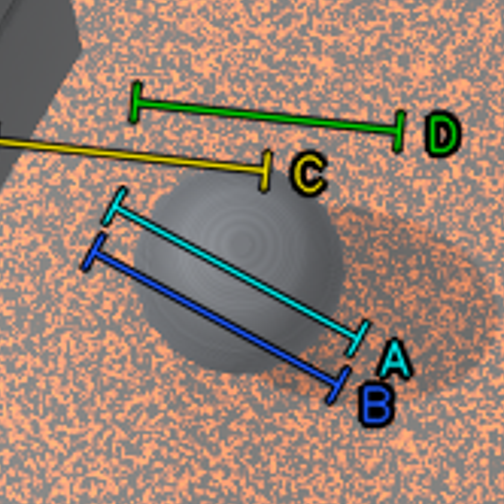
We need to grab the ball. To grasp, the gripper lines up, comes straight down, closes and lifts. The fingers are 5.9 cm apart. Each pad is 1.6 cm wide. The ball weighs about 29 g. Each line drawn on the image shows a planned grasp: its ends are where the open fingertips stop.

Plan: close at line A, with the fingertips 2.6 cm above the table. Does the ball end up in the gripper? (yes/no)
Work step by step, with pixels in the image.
Open fingertips: [114, 206] and [357, 338]
Way in: clear.
The fingers overlap it by 1.9 cm from their tips.
Width at the pads: 4.3 cm
Once gripped, the pads press on it about 10° from head-on.
Weight: about 29 g
Center of mass: [239, 269], 0.2 cm horizontally from the middle of where it's gripped
The pads can hold that.
Answer: yes
